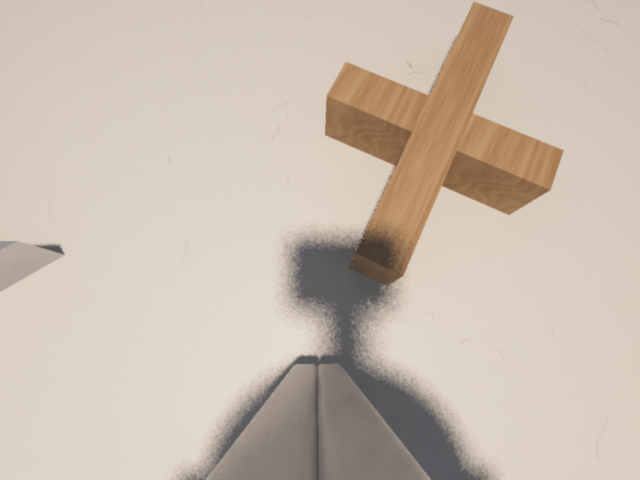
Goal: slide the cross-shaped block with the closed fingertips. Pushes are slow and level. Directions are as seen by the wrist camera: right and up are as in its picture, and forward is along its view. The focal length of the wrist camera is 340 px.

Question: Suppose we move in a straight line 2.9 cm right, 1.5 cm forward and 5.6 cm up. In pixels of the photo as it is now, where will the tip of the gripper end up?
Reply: (389, 232)

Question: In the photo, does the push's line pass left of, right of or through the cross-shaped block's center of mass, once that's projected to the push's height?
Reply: Through it

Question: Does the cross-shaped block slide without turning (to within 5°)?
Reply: Yes.

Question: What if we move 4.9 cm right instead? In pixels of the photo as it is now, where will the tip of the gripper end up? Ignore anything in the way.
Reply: (451, 385)

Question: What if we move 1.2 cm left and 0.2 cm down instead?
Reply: (284, 389)

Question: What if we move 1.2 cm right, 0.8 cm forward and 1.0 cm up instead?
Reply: (348, 350)
